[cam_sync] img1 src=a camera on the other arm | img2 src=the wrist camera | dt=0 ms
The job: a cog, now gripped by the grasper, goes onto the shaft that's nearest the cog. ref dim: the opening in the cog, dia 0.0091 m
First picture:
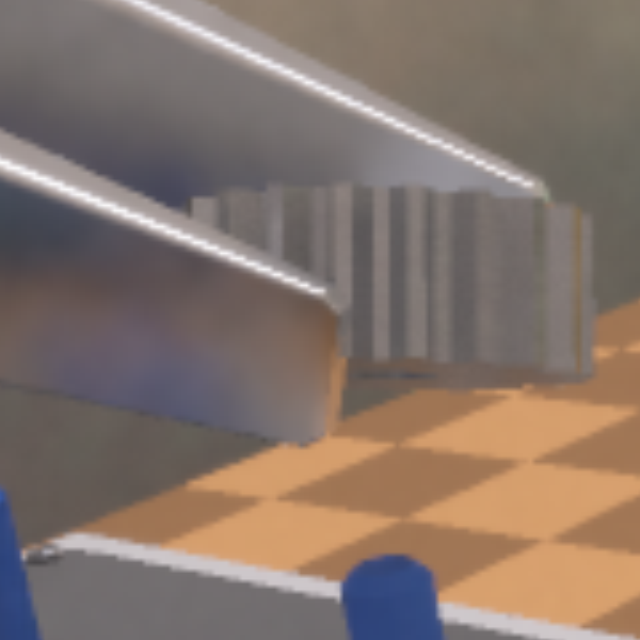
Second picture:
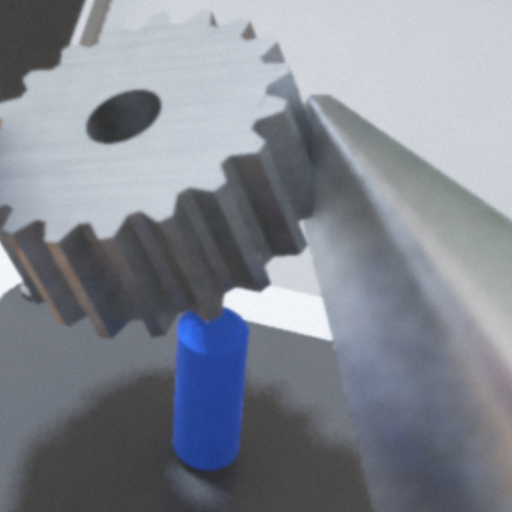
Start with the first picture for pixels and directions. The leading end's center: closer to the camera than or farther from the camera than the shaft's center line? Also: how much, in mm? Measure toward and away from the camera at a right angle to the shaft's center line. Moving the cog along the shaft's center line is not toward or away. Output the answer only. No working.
farther, 5 mm

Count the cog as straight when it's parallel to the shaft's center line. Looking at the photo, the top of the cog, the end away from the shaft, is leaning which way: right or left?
right

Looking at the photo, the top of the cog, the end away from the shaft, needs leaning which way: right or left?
left

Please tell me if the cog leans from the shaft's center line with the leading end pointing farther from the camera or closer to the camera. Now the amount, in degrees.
closer, 19°

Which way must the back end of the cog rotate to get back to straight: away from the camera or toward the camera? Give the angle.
Toward the camera, 19°

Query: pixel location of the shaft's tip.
[383, 565]

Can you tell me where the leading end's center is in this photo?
[390, 375]

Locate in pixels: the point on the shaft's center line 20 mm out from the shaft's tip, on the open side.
[346, 361]

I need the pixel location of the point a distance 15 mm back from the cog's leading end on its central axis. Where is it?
[389, 214]

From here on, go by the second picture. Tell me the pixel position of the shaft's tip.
[213, 320]

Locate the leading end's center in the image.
[169, 211]

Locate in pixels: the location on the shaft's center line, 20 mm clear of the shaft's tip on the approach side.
[221, 196]

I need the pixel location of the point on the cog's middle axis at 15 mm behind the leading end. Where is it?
[123, 116]

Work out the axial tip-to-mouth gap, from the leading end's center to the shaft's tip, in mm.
17 mm

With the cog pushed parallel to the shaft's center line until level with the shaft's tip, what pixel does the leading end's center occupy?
[166, 315]

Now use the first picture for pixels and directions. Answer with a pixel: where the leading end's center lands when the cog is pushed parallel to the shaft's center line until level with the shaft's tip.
[420, 544]
